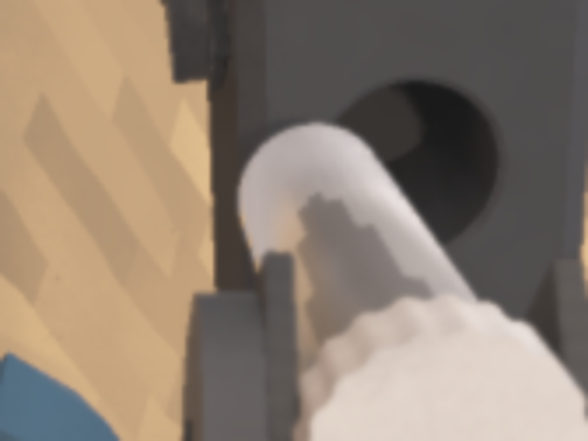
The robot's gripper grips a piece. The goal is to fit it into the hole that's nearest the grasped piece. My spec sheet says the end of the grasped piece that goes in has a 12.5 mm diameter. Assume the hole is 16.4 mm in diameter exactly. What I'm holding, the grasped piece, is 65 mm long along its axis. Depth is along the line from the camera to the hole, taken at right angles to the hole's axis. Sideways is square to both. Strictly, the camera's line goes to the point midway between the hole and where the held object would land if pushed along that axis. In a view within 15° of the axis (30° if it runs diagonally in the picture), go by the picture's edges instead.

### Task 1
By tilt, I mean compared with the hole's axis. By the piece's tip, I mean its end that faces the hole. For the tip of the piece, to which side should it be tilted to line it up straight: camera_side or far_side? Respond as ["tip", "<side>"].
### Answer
["tip", "camera_side"]

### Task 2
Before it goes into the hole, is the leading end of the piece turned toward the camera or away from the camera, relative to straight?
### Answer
away

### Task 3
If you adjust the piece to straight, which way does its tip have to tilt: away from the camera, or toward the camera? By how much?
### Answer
Toward the camera, 5 degrees

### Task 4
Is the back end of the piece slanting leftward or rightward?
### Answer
It slants rightward.

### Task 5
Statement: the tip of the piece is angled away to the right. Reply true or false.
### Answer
false

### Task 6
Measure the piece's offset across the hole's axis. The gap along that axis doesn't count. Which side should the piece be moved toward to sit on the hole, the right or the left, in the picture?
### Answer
right

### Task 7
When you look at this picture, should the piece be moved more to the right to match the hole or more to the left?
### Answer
right

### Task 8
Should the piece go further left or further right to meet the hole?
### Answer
right

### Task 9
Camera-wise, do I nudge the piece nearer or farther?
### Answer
farther
